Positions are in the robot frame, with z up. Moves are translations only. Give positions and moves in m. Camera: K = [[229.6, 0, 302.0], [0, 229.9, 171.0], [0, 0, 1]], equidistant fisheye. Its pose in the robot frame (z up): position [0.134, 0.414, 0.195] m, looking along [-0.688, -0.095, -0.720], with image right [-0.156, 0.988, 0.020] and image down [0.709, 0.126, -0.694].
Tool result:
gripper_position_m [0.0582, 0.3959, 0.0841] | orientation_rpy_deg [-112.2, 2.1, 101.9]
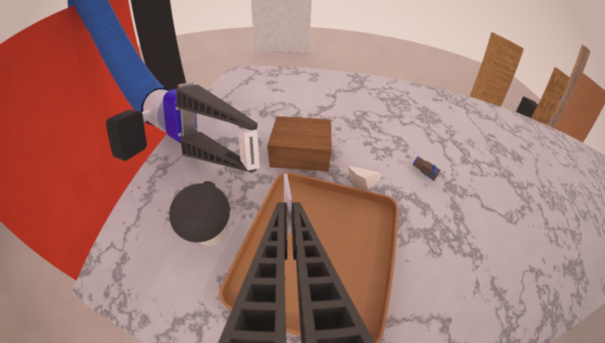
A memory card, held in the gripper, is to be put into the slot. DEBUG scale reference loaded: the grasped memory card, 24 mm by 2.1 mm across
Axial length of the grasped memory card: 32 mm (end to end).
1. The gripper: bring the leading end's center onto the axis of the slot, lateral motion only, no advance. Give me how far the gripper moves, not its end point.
[-0.0003, -0.0066, 0.0131]
